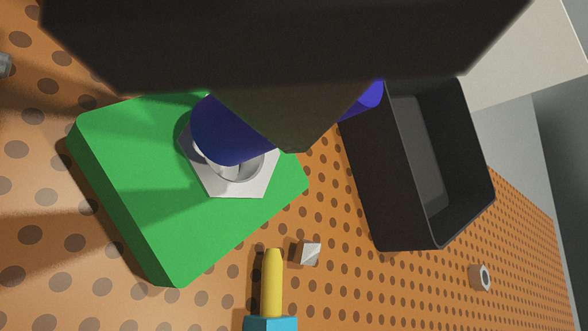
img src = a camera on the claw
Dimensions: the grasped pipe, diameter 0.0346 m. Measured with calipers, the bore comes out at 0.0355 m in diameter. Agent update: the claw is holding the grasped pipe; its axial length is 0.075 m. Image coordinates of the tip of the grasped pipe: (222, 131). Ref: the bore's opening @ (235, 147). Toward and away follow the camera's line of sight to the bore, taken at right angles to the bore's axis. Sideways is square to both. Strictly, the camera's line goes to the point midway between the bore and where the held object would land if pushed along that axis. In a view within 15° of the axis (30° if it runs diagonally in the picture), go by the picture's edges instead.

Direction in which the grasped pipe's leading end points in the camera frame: [-0.73, 0.26, 0.63]
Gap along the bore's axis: 0.0111 m
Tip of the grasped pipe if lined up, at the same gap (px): (247, 141)
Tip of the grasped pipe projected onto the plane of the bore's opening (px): (211, 138)
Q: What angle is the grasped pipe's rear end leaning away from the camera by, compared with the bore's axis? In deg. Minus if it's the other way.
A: +7
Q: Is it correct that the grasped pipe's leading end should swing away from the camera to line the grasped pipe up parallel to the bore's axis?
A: Yes
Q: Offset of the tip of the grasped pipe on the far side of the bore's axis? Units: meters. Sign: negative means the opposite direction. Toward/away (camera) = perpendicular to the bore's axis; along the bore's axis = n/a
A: -0.0097
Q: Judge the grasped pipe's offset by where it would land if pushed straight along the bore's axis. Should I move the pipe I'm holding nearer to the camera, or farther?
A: I should move it farther.
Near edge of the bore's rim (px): (209, 162)
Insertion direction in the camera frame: [-0.66, 0.23, 0.72]
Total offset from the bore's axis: 0.0138 m
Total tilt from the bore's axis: 7°
